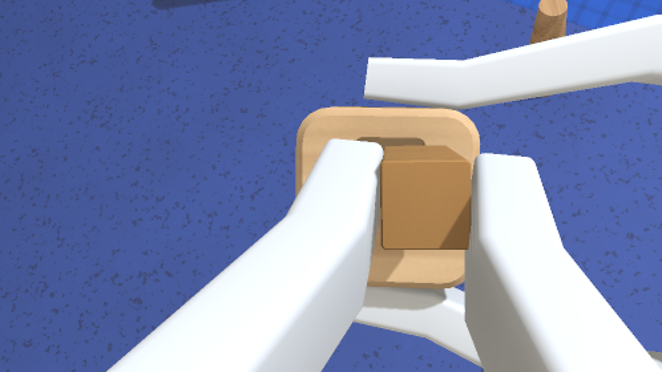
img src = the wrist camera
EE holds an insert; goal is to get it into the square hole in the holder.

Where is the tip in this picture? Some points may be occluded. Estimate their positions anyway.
(415, 177)
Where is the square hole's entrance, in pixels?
(389, 173)
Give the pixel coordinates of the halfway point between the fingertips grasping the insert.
(424, 192)
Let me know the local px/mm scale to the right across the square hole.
4.4
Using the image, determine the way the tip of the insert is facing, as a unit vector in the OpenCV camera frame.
[0.07, -0.07, 1.00]
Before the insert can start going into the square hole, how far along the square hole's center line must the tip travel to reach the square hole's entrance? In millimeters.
Unclear when looking along the axis: probably 5 to 21 mm. A look from the side would settle it.
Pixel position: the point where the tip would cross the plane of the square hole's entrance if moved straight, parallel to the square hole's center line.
(414, 173)
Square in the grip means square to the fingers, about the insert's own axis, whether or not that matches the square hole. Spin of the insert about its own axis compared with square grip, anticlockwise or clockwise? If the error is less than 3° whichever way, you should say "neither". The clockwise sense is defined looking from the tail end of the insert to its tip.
Anticlockwise
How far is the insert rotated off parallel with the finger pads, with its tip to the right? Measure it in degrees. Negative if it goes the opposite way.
-4
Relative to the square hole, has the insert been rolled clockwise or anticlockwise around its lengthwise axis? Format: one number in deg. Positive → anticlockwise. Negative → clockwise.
2
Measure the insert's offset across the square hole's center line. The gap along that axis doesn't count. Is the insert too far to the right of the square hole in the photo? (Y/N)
Y
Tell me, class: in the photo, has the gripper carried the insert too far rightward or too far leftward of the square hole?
It has carried it too far rightward.
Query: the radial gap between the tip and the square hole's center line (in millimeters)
5.8
